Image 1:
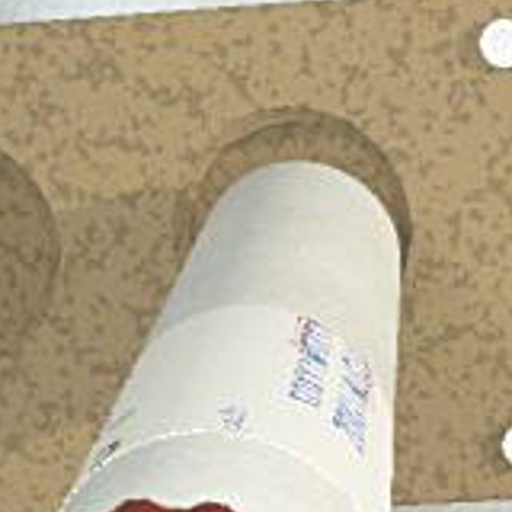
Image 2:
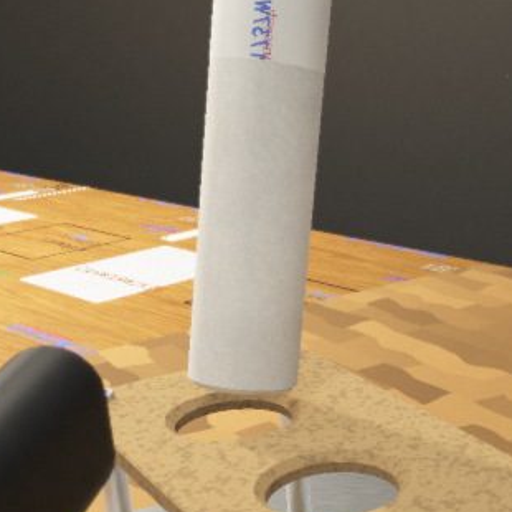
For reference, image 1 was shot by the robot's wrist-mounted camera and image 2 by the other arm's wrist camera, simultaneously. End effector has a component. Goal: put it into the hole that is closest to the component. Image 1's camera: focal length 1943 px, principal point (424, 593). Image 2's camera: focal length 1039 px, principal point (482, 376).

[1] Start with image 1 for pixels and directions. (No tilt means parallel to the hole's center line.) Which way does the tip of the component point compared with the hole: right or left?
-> Left
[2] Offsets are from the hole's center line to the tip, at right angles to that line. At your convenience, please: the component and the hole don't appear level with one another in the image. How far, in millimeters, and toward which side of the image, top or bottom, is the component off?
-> Toward the bottom, 2.8 mm
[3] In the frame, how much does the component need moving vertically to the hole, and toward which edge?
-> 2.8 mm, toward the top edge
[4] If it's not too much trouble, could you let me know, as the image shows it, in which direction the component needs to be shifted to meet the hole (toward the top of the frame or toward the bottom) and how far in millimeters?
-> Toward the top of the frame, 2.8 mm
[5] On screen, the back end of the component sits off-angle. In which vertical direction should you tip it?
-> Up
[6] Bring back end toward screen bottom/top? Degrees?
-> Toward screen top, 12.2°
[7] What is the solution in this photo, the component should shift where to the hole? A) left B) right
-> A
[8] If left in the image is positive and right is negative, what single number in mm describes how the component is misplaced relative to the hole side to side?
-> -1.6 mm
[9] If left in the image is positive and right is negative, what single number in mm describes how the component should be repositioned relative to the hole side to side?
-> +1.6 mm
